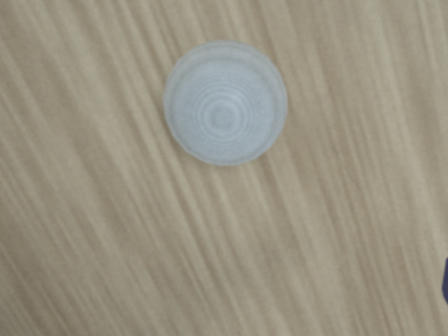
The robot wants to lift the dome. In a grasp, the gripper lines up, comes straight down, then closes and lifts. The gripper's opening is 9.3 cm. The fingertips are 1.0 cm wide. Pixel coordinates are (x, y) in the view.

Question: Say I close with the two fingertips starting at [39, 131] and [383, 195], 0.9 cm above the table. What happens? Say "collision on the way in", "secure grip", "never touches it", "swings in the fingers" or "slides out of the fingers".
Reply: slides out of the fingers
